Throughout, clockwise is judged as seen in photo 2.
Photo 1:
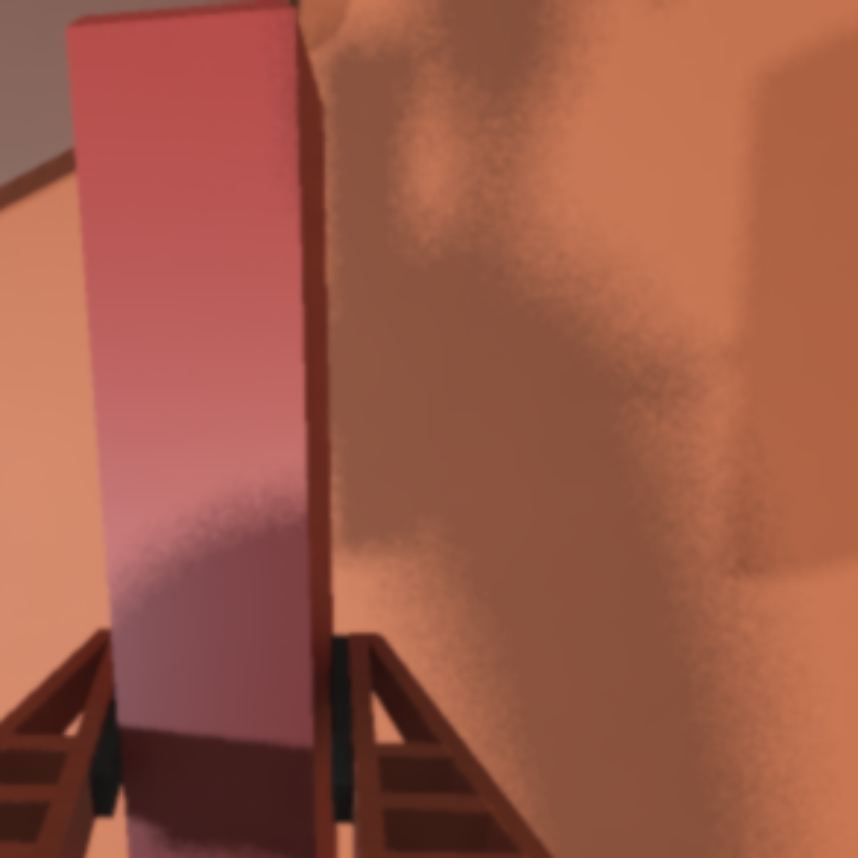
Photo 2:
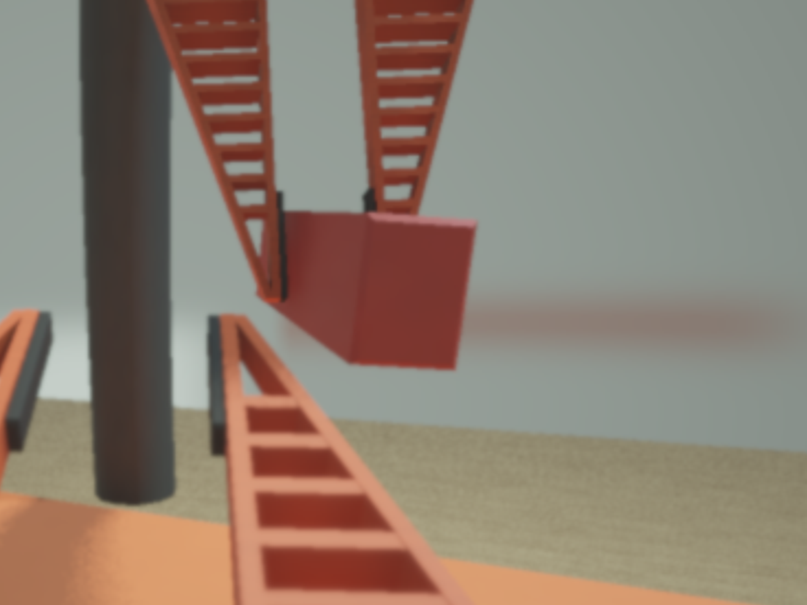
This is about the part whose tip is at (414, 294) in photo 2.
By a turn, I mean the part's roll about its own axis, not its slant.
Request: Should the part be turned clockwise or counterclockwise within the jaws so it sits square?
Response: counterclockwise
